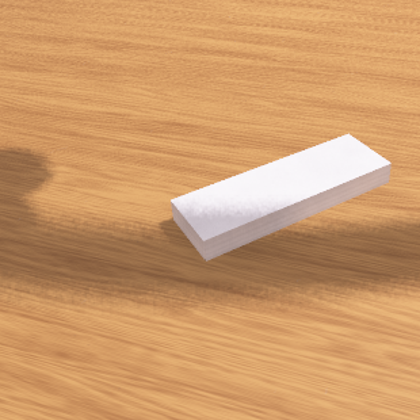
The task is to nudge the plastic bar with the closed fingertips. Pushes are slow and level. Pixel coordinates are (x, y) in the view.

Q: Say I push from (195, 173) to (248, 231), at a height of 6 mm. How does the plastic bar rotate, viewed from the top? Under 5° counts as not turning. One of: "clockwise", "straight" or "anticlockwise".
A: anticlockwise
